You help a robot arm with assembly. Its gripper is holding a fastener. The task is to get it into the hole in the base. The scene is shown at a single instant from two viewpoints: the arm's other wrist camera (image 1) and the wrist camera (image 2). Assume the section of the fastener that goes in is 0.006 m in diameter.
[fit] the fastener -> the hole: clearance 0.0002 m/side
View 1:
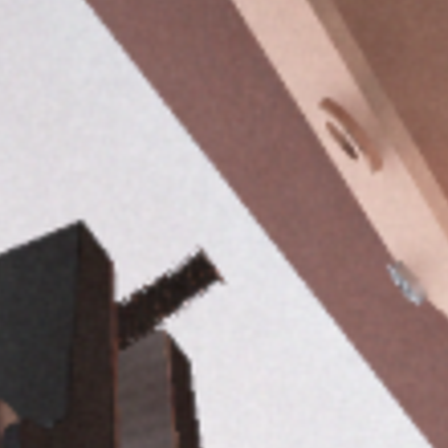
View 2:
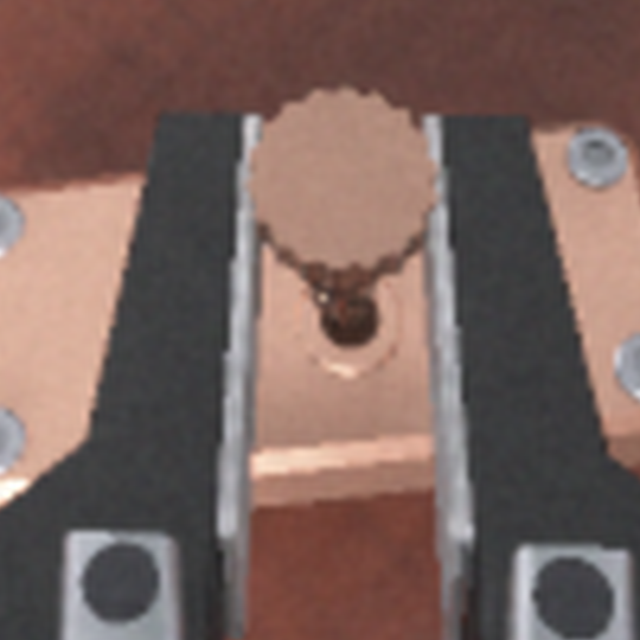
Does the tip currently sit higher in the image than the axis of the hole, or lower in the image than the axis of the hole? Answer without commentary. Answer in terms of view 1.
Lower
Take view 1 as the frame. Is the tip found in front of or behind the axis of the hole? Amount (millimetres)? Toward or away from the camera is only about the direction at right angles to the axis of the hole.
In front, 2.8 mm
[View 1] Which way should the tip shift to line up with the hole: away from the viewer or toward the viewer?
Away
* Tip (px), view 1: (213, 263)
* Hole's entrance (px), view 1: (342, 141)
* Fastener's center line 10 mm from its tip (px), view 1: (147, 308)
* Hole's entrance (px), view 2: (349, 317)
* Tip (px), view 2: (342, 292)
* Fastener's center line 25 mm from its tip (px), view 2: (342, 186)
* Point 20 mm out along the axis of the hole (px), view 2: (346, 256)
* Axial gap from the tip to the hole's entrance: 22.5 mm
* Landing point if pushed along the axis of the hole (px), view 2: (346, 357)
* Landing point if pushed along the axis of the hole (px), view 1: (361, 157)
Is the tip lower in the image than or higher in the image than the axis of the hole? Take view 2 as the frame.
Lower
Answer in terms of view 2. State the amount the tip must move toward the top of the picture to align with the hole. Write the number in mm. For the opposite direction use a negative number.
4.1
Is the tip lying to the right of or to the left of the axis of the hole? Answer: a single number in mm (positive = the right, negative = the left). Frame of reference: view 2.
-0.5
